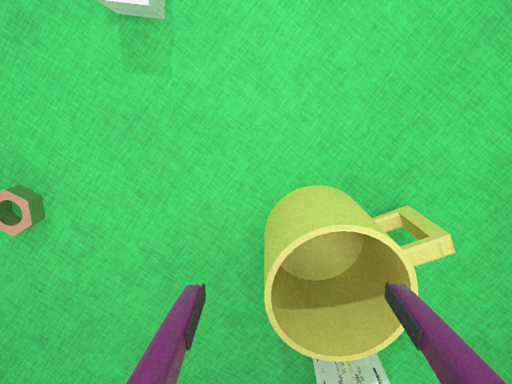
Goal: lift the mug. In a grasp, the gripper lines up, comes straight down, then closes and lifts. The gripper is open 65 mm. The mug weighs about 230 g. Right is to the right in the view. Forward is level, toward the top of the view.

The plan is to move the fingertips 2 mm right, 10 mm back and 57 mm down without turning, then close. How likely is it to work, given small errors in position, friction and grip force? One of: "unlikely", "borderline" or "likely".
borderline

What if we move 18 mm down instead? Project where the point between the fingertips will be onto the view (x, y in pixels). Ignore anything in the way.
(290, 268)

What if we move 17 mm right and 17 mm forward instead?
(344, 248)

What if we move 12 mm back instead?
(293, 319)
